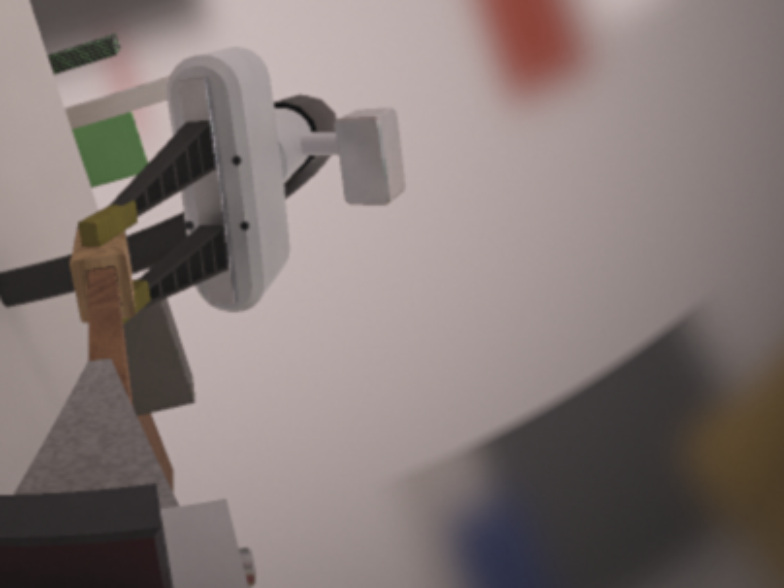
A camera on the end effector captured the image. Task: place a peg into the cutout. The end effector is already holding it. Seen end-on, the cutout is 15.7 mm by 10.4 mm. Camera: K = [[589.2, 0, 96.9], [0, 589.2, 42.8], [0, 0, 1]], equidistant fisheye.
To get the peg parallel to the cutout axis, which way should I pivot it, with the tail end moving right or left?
Left
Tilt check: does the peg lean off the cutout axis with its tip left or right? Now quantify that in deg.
Left, 2 deg
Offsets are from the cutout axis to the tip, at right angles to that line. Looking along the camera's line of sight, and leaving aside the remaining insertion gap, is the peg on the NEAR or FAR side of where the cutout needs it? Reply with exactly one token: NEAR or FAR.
NEAR
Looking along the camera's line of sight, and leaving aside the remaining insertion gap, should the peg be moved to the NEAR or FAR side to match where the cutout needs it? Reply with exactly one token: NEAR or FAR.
FAR
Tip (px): x=104, y=288
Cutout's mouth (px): x=103, y=289
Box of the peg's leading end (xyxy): [88, 267, 120, 308]
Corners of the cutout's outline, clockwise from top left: x=84, y=271, x=114, y=266, x=121, y=307, x=91, y=311
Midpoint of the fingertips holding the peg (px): x=107, y=399
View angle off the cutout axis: 24 deg
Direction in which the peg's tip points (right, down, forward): [-0.01, 0.01, 1.00]
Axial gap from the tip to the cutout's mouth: 7.3 mm
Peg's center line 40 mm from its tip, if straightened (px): x=103, y=345
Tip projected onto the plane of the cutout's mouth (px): x=105, y=279
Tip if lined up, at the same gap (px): x=102, y=298
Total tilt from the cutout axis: 2 deg
